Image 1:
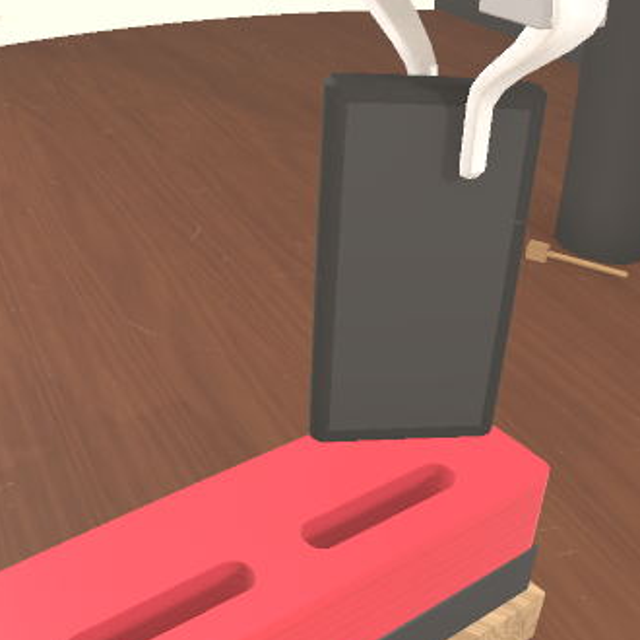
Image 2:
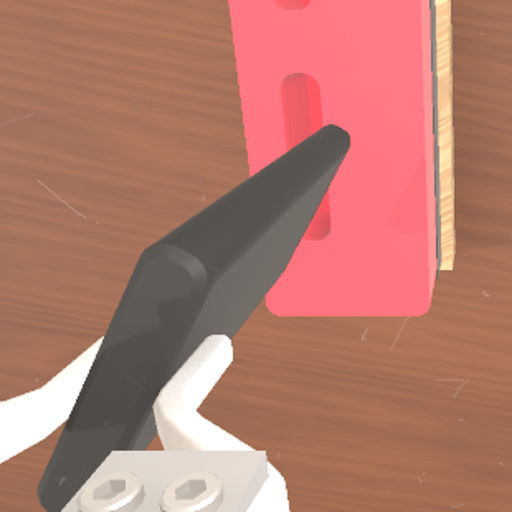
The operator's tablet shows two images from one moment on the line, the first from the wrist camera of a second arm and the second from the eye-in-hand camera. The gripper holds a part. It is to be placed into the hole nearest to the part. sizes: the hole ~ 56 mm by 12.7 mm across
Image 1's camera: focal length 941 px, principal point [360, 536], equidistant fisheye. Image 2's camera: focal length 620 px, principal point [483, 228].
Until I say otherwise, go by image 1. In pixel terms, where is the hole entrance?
[381, 503]
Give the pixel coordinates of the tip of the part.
[401, 432]
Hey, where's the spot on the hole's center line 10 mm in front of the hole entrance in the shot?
[384, 476]
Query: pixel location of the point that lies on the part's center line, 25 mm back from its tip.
[409, 357]
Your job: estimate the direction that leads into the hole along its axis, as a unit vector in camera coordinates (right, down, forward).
[-0.06, 0.74, 0.67]
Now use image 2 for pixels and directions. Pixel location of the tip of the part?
[303, 202]
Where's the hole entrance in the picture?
[306, 160]
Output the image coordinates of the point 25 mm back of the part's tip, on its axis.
[277, 228]
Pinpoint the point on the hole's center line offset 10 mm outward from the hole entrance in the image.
[298, 167]
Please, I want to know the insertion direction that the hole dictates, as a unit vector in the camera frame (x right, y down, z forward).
[0.00, -0.32, 0.95]
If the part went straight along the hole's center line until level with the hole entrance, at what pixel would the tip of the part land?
[319, 185]
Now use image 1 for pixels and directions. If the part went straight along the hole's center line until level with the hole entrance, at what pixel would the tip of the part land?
[394, 486]
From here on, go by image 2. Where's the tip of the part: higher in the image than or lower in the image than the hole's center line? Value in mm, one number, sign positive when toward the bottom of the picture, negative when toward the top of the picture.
8
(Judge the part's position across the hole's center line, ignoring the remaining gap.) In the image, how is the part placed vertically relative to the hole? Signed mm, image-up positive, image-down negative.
-8 mm
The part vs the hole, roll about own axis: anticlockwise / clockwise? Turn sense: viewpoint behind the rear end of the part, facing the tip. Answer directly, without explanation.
clockwise
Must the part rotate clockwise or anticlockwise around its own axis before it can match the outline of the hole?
anticlockwise
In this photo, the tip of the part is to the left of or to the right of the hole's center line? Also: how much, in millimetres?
right, 4 mm
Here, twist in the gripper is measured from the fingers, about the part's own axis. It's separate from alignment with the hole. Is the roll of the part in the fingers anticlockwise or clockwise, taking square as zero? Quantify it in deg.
clockwise, 31°
